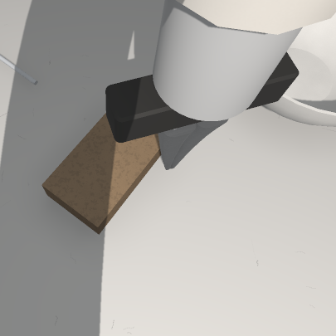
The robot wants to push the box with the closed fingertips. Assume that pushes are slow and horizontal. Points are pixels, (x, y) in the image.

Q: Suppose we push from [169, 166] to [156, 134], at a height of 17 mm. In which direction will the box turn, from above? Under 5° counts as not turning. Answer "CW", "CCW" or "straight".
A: CCW
